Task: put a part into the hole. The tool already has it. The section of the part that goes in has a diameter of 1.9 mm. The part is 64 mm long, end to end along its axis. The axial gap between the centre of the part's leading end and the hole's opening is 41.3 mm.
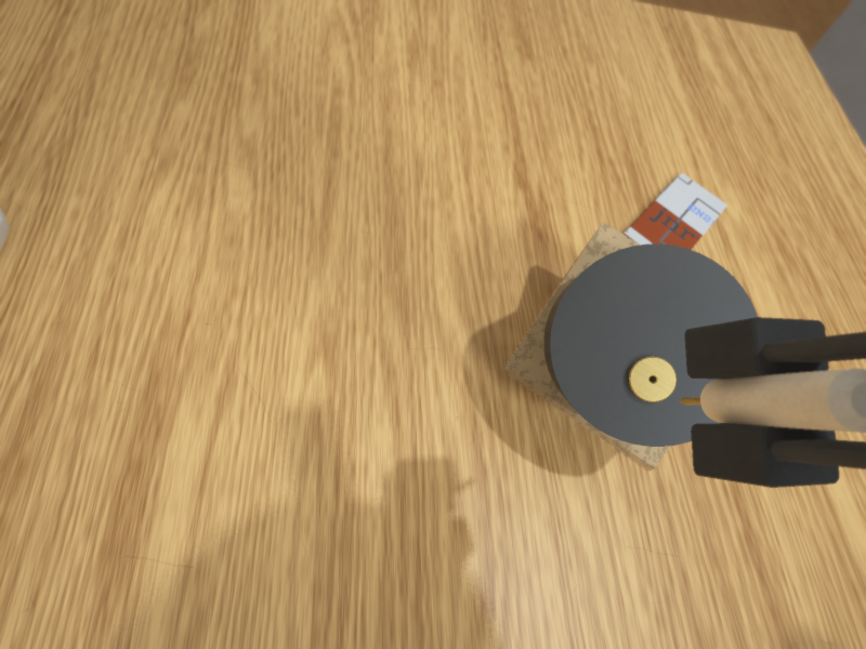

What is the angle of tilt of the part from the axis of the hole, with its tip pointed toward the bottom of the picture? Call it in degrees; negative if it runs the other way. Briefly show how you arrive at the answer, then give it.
Tip at (679, 401)
50 mm back along its center line: (807, 400)
If it were straight, that would be at (767, 433)
The difference has a component of 33.6 px toward the top of the picture
At about 5.95 px/mm, that's 33.6 / 5.95 = 5.6 mm
Its rear end leans asin(5.6 / 50) = 6° that way, so its tip points toward the bottom of the picture
Answer: +6
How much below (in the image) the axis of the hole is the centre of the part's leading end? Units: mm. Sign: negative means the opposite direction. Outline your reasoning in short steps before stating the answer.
Tip at (679, 401), hole at (653, 379)
Gap along the axis ≈ 41.3 mm
Pushed straight in, it lands at (642, 387)
Its miss has a component of 7.8 px toward the bottom of the picture
Scale that way ≈ 3.05 px/mm
Offset = 7.8 / 3.05 = 2.6 mm
Answer: +2.6
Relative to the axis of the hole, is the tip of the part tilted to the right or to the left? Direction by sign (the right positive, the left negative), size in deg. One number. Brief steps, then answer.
Tip at (679, 401)
50 mm back along its center line: (807, 400)
If it were straight, that would be at (767, 433)
The difference has a component of 42.8 px to the right
At about 6.38 px/mm, that's 42.8 / 6.38 = 6.7 mm
Its rear end leans asin(6.7 / 50) = 8° that way, so its tip points to the left
Answer: -8
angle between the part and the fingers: 18 deg
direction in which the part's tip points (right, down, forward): [0.00, 0.13, 0.99]
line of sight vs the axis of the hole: 14 deg
